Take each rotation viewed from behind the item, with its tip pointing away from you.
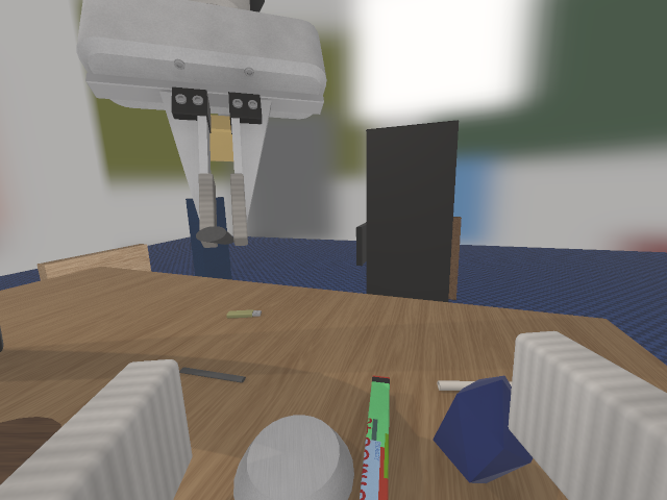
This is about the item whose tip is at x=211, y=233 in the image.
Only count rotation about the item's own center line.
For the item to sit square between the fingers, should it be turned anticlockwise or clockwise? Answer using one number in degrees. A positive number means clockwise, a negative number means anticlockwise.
-8
